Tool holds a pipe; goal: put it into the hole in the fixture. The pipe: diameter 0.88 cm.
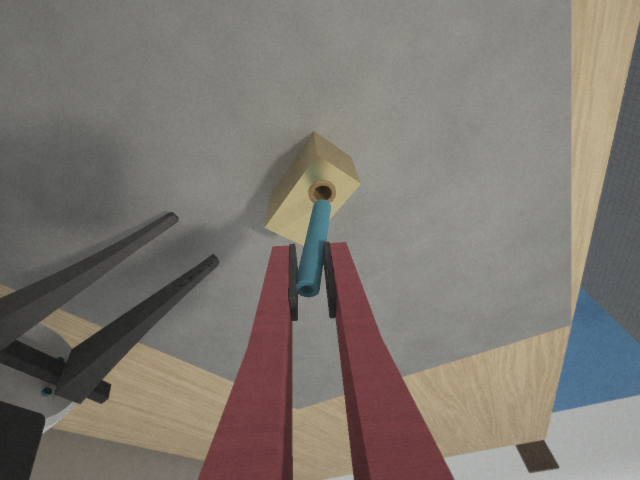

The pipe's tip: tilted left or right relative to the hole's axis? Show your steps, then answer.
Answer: Tip at (322, 207)
50 mm back along its center line: (307, 286)
If it were straight, that would be at (332, 288)
The difference has a component of 25.1 px left
At about 2.88 px/mm, that's 25.1 / 2.88 = 8.7 mm
Its rear end leans asin(8.7 / 50) = 10° that way, so its tip points right
Answer: right

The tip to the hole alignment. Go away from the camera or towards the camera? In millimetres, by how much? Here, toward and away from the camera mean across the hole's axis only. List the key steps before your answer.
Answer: Tip at (322, 207), hole at (322, 194)
Gap along the axis ≈ 8.5 mm
Pushed straight in, it lands at (320, 197)
Its miss has a component of 3.5 px away from the camera
Scale that way ≈ 1.69 px/mm
Offset = 3.5 / 1.69 = 2.1 mm
Answer: towards, 2.1 mm
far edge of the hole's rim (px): (323, 201)
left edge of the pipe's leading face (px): (313, 207)
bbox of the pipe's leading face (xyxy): [313, 199, 331, 214]
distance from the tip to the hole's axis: 2.3 mm
